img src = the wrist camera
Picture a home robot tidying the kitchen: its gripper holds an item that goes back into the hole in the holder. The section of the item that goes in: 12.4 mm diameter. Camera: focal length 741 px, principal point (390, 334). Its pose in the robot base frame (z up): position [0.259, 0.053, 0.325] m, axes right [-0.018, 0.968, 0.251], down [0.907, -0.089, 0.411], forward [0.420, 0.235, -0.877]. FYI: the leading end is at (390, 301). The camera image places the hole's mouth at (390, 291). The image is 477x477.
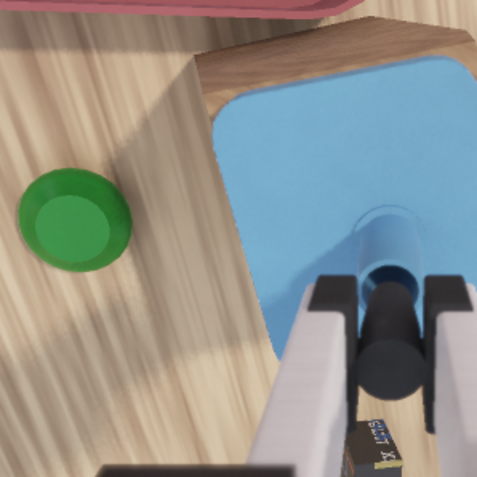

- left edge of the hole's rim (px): (361, 291)
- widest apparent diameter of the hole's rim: 58 px
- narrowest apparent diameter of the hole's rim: 52 px
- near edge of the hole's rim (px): (390, 264)
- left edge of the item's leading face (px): (368, 301)
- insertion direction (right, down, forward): [0.00, -0.47, 0.88]
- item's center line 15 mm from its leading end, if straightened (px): (390, 333)
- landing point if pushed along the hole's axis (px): (390, 291)
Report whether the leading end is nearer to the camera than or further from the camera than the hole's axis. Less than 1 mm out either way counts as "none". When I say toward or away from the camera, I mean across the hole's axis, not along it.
none
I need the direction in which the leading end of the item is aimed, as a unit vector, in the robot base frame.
[-0.05, 0.25, -0.97]
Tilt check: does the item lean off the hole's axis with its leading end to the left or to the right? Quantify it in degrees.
0°
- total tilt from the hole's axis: 0°
